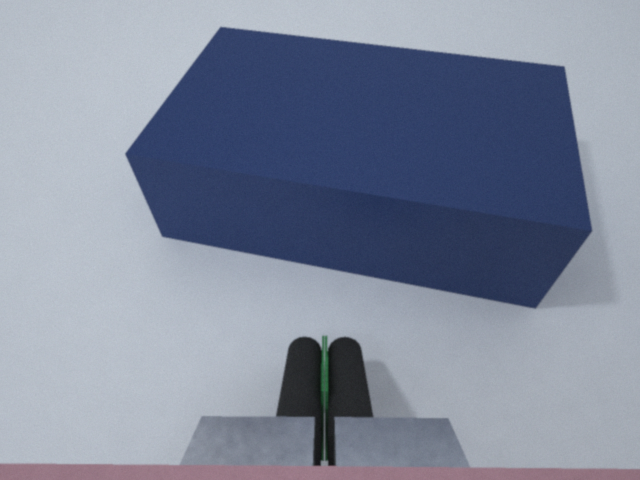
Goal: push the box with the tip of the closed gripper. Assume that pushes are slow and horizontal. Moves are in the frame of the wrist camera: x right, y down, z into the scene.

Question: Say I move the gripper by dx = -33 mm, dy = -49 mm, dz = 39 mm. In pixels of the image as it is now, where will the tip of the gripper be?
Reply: (233, 203)

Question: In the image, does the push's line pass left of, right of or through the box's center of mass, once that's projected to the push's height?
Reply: Left of it

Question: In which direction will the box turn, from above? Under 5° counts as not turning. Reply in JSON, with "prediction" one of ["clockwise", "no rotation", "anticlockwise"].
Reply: {"prediction": "clockwise"}

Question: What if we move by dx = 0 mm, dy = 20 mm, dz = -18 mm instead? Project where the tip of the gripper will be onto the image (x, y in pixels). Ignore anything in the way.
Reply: (325, 467)

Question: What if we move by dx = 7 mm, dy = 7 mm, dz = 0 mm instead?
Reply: (349, 390)
